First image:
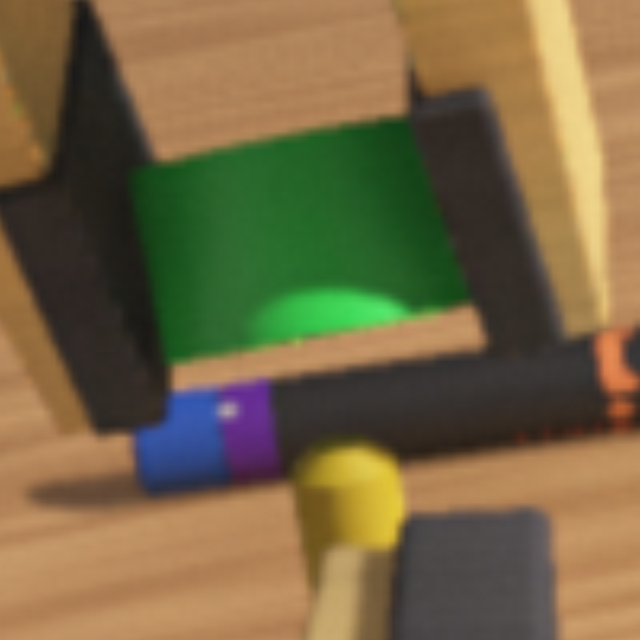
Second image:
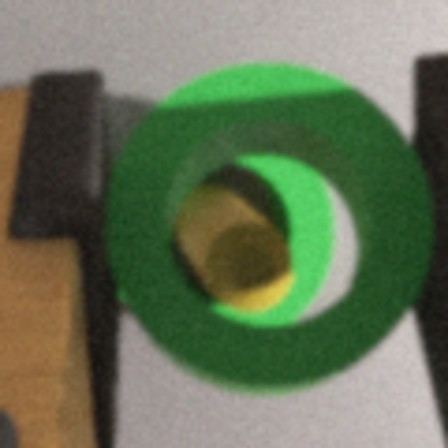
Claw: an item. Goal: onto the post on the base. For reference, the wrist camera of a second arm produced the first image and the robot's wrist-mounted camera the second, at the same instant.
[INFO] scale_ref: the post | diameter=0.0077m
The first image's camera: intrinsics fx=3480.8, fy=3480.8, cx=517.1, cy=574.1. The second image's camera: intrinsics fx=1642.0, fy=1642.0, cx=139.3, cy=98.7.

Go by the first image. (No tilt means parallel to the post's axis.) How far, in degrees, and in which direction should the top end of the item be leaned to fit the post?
2° to the right
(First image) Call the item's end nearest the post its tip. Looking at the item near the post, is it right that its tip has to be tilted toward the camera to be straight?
No
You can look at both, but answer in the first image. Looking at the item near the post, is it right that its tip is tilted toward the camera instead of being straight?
Yes
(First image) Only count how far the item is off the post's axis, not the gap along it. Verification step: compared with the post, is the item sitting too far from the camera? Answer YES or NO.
YES
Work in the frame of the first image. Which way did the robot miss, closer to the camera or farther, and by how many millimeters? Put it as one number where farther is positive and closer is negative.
+2.7 mm
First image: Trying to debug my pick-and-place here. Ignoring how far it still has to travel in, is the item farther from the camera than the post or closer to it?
Farther
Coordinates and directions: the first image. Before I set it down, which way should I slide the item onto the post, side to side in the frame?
Left
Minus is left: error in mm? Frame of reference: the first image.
0.7 mm
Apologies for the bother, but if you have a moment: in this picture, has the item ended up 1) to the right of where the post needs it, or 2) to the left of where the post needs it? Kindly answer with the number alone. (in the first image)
1
